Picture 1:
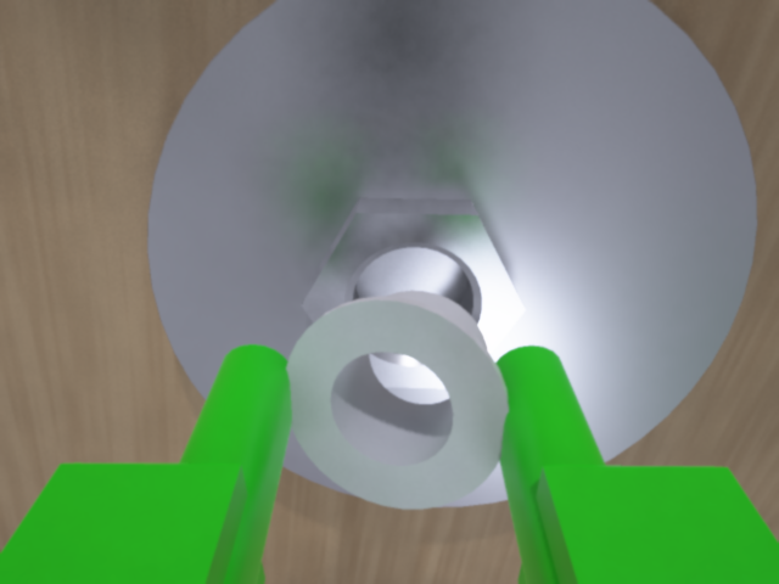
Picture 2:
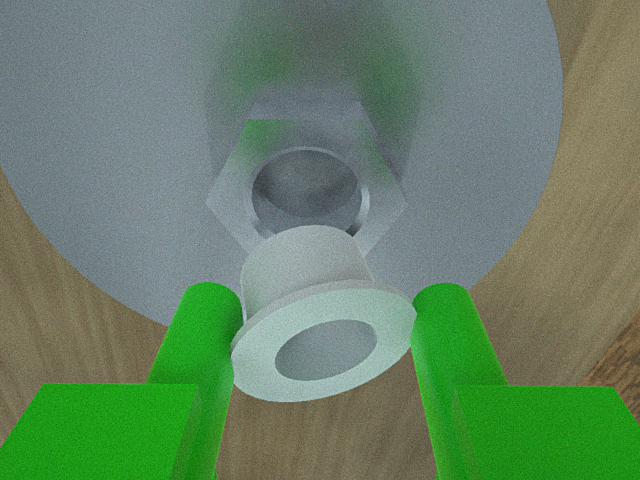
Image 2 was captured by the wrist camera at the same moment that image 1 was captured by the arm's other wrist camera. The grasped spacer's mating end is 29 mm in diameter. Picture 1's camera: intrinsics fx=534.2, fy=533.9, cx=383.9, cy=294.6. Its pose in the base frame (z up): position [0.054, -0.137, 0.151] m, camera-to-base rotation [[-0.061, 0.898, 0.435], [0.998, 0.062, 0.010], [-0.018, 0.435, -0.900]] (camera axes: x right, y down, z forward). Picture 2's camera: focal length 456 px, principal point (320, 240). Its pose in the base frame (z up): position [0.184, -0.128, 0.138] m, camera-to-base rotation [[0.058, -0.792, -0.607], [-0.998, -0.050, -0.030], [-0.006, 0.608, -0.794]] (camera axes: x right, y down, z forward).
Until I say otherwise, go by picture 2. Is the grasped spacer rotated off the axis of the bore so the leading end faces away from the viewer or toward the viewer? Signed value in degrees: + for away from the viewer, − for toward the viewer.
-7
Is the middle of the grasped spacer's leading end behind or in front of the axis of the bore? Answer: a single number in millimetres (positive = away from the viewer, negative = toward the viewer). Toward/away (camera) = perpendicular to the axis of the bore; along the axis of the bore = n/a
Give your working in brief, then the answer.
Picture 2: leading end at (302, 271), bore at (306, 204)
Picture 1: leading end at (418, 357), bore at (413, 307)
Let g be the gap along the axis, d the offset away from picture 2's camera, and s the offset to the right in picture 2
s ≈ -0.1 mm
In picture 2 it looks 15.7 mm out along the axis: 0.54 g + 0.84 d = 15.7
In picture 1 it looks 10.3 mm out along the axis: 0.46 g - 0.88 d - 0.13 s = 10.3
Solving: g = 26.1 mm, d = 1.9 mm
Answer: +1.9
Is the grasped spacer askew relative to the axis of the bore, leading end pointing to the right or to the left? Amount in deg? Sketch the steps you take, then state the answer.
Leading end at (302, 271)
20 mm back along its center line: (324, 343)
If it were straight, that would be at (298, 337)
The difference has a component of 26.3 px to the right
At about 4.95 px/mm, that's 26.3 / 4.95 = 5.3 mm
Its back end leans asin(5.3 / 20) = 15° that way, so its leading end points to the left
Answer: Left, 15°
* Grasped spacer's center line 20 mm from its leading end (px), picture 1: (393, 404)
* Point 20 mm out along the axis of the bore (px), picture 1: (415, 349)
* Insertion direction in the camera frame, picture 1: [0.02, -0.43, 0.90]
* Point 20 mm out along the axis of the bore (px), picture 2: (304, 249)
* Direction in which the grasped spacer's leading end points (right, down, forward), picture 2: [-0.25, -0.69, 0.68]
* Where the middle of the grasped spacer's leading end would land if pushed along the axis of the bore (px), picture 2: (305, 209)
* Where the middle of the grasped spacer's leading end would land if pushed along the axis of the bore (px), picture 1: (414, 301)
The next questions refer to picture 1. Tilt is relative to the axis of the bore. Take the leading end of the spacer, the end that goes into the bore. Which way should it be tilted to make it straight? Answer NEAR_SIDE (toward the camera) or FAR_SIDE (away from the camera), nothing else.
NEAR_SIDE
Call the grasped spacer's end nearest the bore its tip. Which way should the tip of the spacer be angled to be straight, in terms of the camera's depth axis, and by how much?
Toward the camera, 9°
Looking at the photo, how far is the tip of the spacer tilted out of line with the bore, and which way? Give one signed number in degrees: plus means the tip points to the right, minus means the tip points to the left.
14°
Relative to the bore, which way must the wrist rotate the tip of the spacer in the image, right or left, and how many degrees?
Left, 14 degrees
